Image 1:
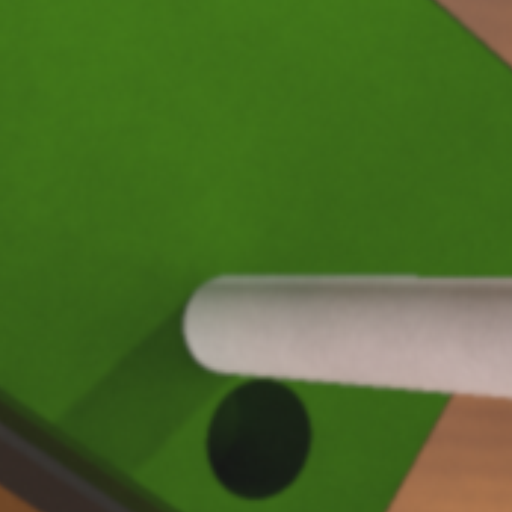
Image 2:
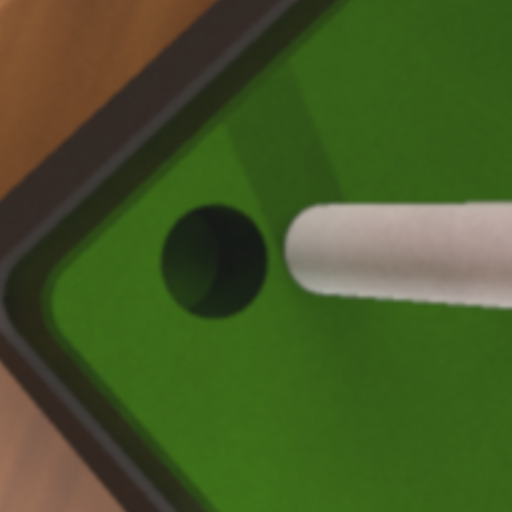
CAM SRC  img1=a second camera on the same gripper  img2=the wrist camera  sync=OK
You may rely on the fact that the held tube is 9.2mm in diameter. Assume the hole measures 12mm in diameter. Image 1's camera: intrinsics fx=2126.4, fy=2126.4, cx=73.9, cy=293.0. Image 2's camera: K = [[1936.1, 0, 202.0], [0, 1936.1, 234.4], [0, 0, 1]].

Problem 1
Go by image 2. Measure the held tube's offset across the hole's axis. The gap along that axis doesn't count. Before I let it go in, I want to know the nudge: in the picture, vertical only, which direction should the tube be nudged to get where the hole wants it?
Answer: Down

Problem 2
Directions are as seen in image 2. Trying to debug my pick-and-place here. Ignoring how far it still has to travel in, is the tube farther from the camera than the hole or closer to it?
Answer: Farther

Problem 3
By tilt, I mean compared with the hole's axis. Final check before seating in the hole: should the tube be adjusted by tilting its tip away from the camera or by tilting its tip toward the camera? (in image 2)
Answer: It should be adjusted by tilting its tip 4° away from the camera.

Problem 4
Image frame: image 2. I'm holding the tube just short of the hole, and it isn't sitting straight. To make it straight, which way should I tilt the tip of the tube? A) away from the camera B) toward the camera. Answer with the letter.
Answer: A
